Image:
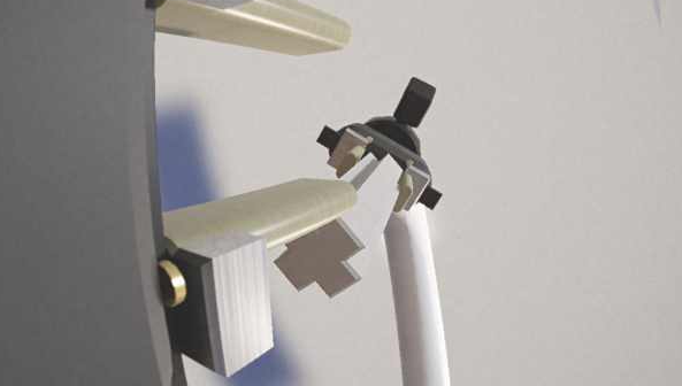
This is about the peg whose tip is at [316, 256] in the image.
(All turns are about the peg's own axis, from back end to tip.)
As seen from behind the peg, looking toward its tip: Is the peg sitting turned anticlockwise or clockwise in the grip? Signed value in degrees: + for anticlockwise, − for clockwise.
19

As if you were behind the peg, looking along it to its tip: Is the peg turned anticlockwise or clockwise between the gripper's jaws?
anticlockwise

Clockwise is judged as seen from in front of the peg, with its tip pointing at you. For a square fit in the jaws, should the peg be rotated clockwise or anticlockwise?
anticlockwise
